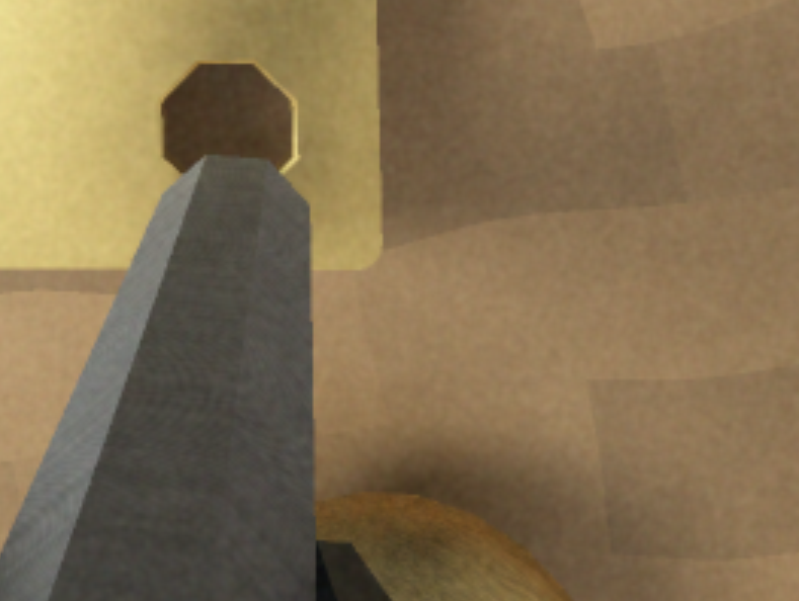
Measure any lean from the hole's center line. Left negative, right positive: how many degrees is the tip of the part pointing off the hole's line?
4°
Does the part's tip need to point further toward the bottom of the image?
Yes
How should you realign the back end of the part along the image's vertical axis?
Tilt it up
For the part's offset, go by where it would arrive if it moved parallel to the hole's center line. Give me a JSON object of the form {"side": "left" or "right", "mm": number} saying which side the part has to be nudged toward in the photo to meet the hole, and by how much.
{"side": "left", "mm": 1.7}
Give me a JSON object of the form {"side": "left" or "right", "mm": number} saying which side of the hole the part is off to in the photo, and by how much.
{"side": "right", "mm": 1.7}
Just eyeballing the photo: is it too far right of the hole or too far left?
It's too far right.
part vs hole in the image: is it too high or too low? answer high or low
low
